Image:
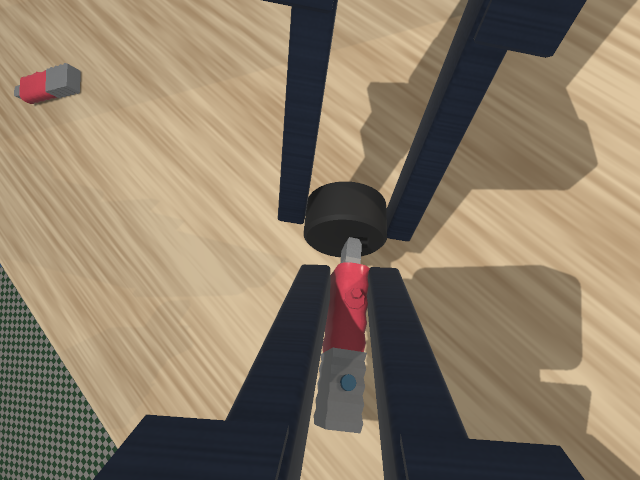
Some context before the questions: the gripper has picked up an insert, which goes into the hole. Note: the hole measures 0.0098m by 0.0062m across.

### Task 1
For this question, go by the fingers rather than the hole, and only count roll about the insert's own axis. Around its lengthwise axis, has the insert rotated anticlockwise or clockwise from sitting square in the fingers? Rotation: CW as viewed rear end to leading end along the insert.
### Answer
clockwise
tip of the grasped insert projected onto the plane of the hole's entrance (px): [352, 235]
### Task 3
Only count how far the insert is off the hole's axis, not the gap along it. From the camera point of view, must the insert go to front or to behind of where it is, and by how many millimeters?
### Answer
To behind, 6.3 mm
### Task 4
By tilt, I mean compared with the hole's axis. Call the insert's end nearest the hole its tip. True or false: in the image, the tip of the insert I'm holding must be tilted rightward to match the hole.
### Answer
False
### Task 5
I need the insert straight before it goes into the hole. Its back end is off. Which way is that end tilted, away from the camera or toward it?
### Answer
Away from the camera.
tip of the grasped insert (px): [351, 241]
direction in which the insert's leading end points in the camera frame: [0.11, -0.89, 0.45]
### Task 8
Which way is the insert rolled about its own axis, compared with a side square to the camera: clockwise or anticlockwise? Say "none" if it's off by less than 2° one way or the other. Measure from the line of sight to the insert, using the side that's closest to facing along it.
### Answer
clockwise
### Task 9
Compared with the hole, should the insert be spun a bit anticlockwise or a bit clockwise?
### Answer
anticlockwise
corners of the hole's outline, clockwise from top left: [354, 237], [368, 237], [367, 248], [353, 248]
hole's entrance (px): [360, 243]
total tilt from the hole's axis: 4°
